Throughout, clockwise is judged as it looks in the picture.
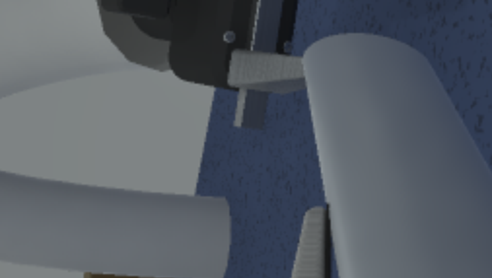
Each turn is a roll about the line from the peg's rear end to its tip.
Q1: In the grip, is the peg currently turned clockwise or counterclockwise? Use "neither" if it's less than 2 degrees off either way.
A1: Clockwise
